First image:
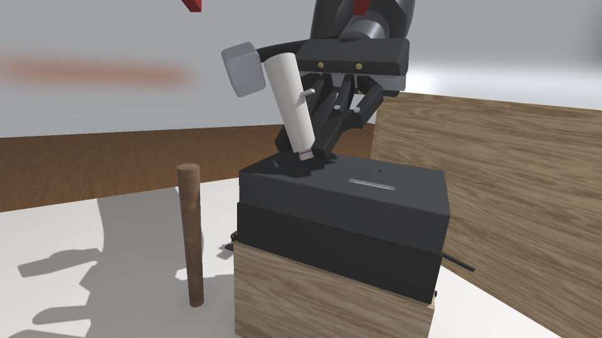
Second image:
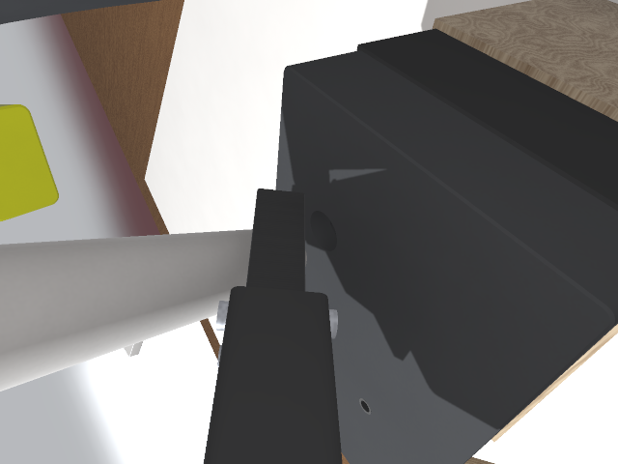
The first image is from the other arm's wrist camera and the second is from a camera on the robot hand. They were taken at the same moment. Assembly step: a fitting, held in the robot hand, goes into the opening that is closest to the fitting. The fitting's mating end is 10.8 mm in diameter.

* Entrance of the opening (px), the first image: (301, 170)
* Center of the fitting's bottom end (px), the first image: (307, 158)
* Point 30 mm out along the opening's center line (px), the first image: (303, 130)
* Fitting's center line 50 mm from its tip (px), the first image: (288, 91)
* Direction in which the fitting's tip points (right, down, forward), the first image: [0.28, 0.96, 0.06]
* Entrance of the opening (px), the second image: (323, 231)
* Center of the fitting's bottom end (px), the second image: (293, 256)
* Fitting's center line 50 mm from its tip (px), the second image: (118, 291)
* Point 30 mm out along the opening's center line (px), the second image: (228, 273)
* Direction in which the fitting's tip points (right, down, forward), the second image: [0.65, -0.10, 0.75]
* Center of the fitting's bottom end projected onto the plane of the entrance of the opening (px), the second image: (321, 243)
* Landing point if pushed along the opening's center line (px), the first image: (307, 171)

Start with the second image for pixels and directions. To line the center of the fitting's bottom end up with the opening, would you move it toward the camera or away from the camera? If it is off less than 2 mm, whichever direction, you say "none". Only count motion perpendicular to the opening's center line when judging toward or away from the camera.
Toward

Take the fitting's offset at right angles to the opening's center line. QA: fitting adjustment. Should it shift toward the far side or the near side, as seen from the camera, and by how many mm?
Near side, 3.7 mm

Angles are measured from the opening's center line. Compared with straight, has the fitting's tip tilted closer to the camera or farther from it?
Farther from the camera.

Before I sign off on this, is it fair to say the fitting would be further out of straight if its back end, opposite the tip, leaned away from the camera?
No

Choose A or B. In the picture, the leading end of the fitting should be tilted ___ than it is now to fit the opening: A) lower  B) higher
B

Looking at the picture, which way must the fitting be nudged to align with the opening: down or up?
Up

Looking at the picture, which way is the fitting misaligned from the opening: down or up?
Down

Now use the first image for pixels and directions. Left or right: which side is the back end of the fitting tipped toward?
Left

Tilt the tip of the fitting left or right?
Left

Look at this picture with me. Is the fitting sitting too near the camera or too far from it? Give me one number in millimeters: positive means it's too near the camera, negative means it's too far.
+1.5 mm

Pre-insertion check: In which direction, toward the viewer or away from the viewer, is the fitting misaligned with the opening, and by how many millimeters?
Toward the viewer, 1.5 mm

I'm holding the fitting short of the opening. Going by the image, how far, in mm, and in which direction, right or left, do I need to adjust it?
4.5 mm, left
